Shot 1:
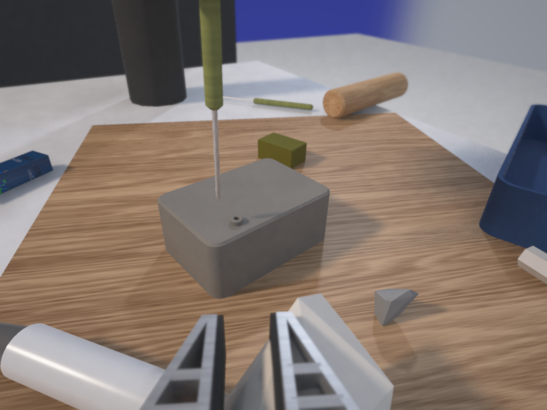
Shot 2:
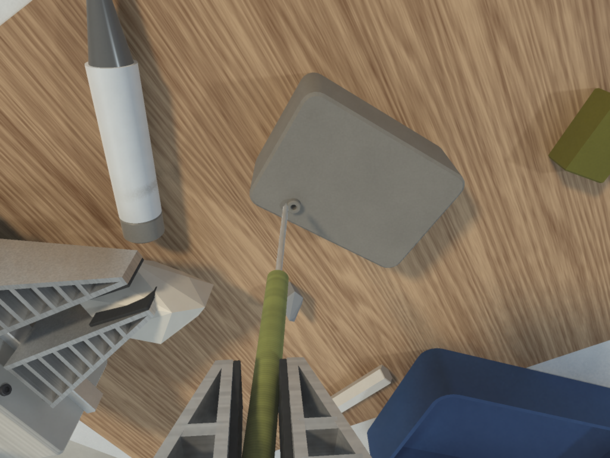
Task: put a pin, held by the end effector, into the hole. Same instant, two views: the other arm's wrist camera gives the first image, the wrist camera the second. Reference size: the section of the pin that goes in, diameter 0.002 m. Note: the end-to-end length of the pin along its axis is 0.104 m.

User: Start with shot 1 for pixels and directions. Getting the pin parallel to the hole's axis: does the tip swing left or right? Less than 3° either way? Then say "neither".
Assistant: neither
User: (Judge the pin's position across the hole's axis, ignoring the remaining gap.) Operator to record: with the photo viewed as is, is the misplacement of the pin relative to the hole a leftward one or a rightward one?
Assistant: Leftward
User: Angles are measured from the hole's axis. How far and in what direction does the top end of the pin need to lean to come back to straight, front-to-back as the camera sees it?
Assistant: 3° away from the camera
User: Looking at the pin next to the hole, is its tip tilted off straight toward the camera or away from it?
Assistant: Its tip is tilted off away from the camera.
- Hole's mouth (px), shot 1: (236, 218)
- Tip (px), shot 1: (218, 201)
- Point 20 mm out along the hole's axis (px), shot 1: (235, 176)
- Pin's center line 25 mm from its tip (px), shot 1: (216, 146)
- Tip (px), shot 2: (286, 203)
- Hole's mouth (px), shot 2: (293, 207)
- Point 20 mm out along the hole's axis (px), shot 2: (293, 235)
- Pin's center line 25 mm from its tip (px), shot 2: (281, 244)
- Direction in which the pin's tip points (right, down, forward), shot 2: [0.03, -0.58, 0.82]
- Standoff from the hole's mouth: 9 mm
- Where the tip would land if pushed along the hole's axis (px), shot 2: (286, 192)
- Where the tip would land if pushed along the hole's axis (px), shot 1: (219, 218)
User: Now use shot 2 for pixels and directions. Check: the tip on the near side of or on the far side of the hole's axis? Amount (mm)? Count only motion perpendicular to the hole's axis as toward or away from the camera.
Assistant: 7 mm to the near side
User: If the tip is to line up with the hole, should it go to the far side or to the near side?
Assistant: Far side
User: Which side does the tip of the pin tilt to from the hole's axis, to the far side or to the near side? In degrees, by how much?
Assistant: 3° to the near side
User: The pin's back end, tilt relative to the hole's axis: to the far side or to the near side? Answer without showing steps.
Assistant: Far side
